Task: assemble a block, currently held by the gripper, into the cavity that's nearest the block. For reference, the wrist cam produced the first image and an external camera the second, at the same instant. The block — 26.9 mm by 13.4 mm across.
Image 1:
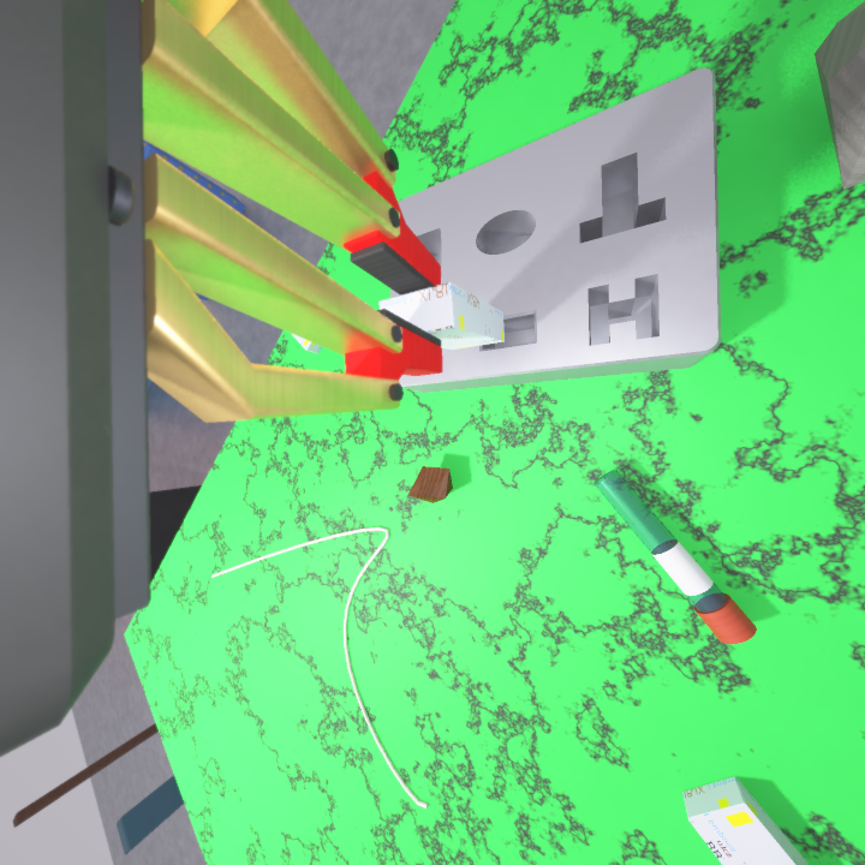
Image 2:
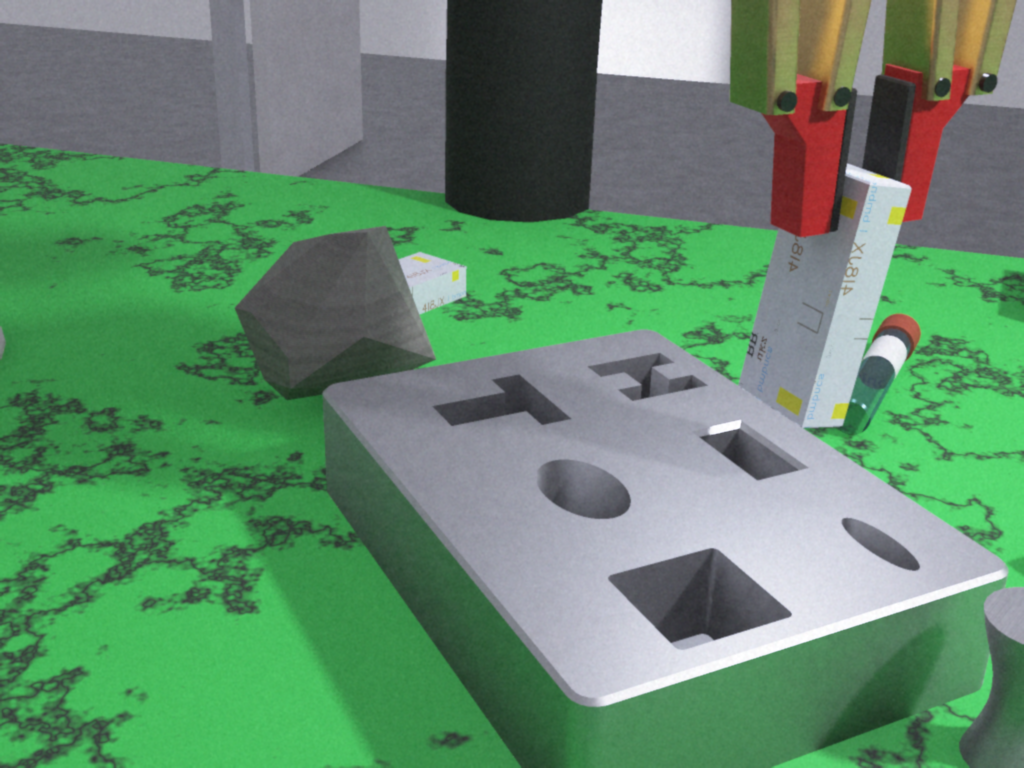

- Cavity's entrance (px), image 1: x=506, y=331
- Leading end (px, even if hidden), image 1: x=477, y=331
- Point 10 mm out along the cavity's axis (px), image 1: x=501, y=326
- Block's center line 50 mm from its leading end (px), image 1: x=431, y=318
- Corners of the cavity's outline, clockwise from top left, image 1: x=481, y=323, x=533, y=312, x=534, y=340, x=481, y=348
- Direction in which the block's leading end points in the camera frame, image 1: [0.47, -0.18, 0.87]
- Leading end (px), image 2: x=788, y=406
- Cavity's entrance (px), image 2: x=748, y=449
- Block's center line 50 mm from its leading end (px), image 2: x=839, y=221
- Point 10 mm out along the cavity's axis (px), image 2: x=752, y=416
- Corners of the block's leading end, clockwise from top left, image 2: x=740, y=387, x=776, y=387, x=838, y=426, x=802, y=427
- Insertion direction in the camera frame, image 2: [-0.03, 0.91, 0.42]
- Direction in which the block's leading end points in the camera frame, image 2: [-0.18, 0.92, 0.34]
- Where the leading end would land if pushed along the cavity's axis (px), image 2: x=781, y=463
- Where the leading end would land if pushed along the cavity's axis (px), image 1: x=487, y=340
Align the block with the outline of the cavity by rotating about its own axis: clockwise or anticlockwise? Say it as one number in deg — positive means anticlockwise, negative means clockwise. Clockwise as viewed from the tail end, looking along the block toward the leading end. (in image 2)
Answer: 0
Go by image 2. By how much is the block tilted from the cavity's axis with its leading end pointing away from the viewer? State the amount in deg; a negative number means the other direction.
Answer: -7
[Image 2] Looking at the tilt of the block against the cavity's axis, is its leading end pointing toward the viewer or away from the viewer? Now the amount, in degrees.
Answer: Toward, 7°
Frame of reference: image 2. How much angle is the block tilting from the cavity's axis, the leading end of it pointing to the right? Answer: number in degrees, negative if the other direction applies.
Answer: -7
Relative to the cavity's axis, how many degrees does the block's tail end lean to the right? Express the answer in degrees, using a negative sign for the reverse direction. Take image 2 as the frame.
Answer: 7
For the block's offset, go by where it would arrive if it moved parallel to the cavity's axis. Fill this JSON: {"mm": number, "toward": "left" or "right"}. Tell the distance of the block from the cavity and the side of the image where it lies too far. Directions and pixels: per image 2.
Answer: {"mm": 8.9, "toward": "right"}
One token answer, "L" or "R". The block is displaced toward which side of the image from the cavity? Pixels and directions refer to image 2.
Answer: R
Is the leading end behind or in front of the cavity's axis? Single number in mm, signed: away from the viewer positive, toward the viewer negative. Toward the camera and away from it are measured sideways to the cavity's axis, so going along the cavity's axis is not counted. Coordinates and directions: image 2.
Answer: -5.8
